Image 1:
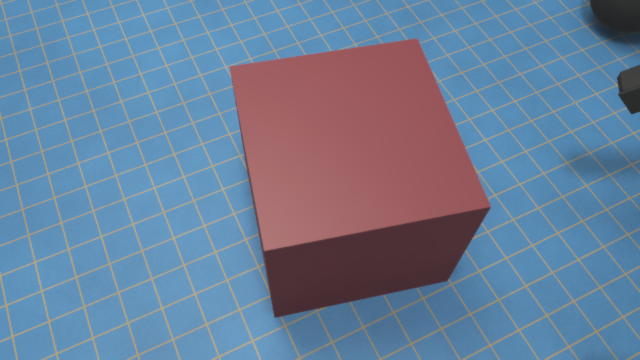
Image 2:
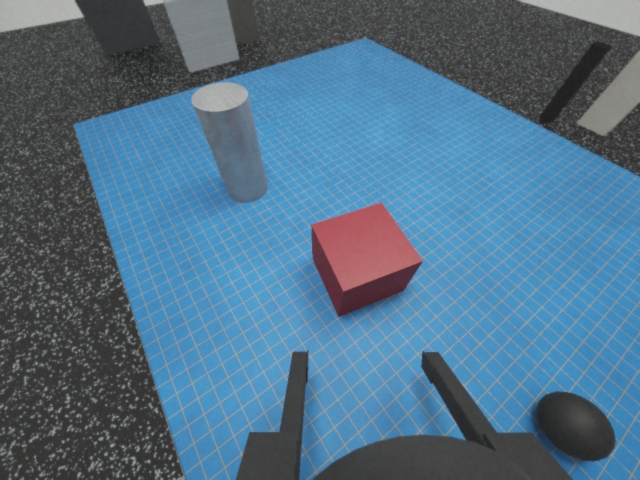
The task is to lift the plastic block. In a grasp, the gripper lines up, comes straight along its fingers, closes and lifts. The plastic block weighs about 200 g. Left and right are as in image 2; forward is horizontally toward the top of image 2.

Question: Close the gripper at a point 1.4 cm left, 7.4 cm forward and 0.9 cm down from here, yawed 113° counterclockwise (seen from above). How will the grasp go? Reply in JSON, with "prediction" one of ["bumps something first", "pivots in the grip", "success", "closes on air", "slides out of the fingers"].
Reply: {"prediction": "success"}

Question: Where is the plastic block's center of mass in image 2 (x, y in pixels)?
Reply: (360, 259)
